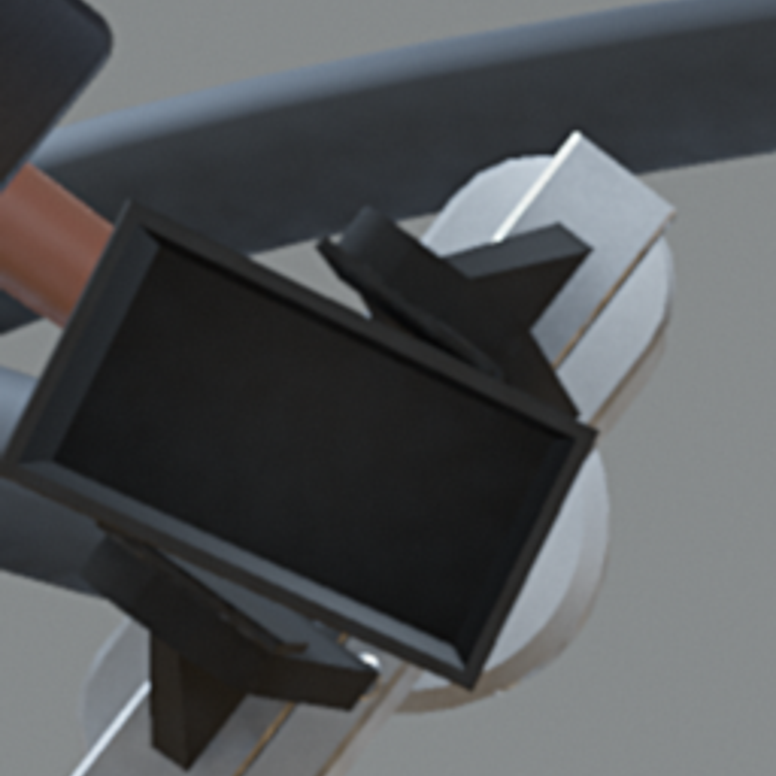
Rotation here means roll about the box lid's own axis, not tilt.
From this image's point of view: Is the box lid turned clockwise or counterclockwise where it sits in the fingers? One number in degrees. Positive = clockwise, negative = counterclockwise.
-11
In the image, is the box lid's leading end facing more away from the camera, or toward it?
Toward
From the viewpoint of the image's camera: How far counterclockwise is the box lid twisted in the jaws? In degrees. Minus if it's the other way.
+11
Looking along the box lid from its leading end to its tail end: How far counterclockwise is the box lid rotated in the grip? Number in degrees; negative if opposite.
+11
